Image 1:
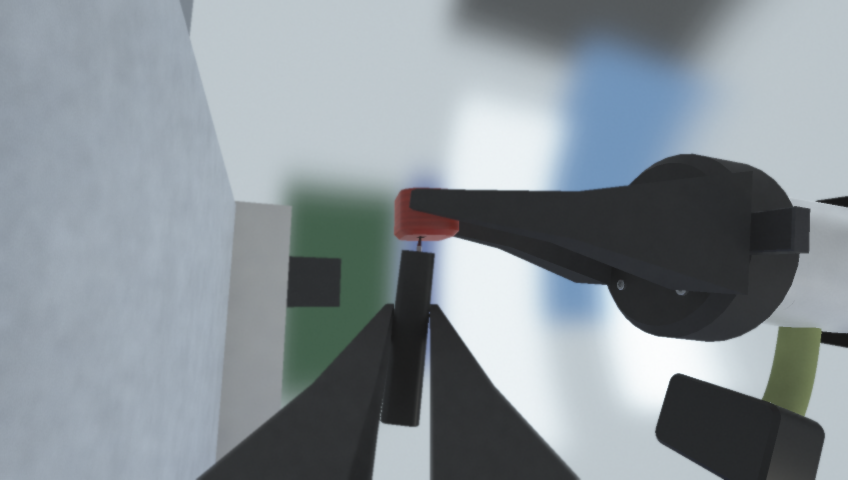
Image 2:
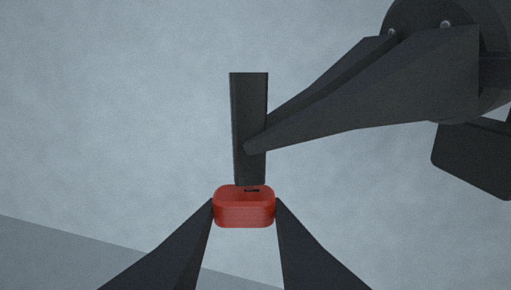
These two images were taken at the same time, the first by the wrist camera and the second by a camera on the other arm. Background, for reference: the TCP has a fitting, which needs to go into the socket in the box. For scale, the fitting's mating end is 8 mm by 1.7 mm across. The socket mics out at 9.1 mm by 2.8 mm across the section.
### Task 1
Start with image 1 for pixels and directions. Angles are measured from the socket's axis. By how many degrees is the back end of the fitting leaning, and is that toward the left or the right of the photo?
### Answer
6°, toward the left.
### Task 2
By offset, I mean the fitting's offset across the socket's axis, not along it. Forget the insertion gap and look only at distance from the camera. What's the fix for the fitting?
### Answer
Move it toward the camera.
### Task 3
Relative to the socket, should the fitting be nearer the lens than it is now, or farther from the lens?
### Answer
Nearer
